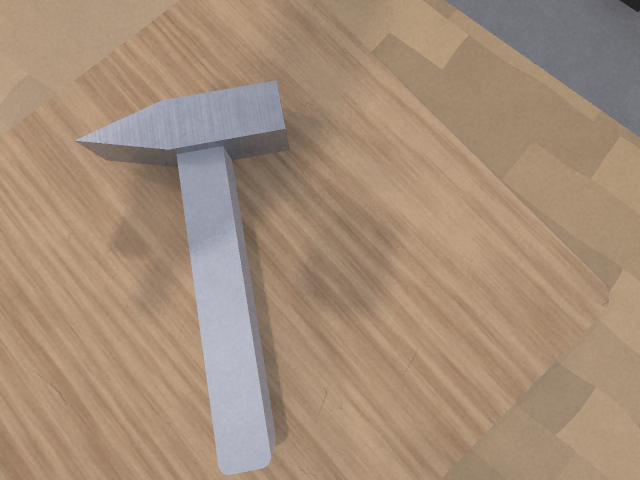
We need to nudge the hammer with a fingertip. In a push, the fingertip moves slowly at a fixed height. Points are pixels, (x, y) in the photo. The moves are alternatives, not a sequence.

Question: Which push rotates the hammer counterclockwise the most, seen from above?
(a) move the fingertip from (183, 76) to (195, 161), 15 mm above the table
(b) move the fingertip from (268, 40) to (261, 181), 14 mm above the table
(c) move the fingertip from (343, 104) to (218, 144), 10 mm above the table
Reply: (a)
